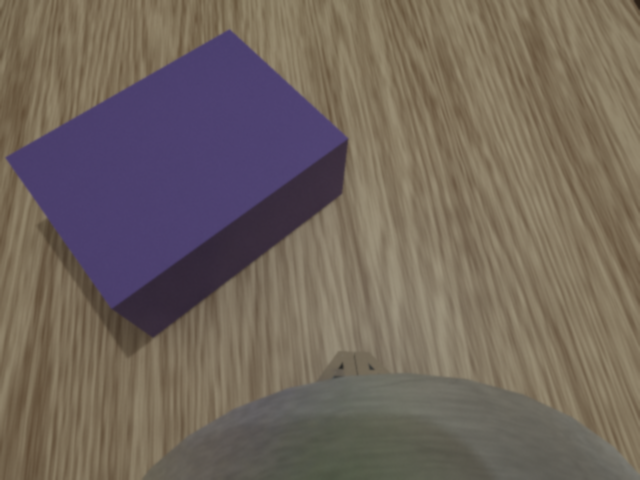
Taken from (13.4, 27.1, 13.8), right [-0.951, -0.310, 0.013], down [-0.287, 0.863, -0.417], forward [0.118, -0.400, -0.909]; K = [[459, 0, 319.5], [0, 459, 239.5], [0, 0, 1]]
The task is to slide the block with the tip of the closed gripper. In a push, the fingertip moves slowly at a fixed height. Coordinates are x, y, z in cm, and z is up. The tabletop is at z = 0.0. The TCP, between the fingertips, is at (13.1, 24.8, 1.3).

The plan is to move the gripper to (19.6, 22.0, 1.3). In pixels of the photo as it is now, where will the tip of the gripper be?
(176, 212)

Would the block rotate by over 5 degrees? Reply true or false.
true

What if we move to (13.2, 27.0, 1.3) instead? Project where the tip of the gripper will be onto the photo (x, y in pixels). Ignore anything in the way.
(323, 452)

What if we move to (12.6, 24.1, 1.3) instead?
(378, 347)
